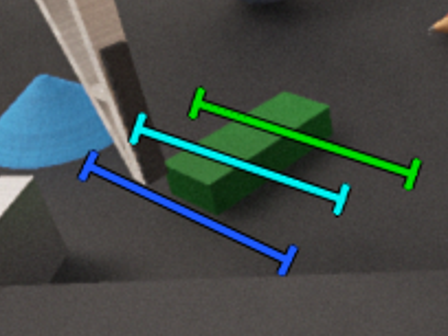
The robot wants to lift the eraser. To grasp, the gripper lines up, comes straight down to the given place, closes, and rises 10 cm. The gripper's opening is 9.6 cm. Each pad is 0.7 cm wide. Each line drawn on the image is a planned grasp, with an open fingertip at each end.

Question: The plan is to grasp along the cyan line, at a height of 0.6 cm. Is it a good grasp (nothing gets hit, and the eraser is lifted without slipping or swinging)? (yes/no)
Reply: yes
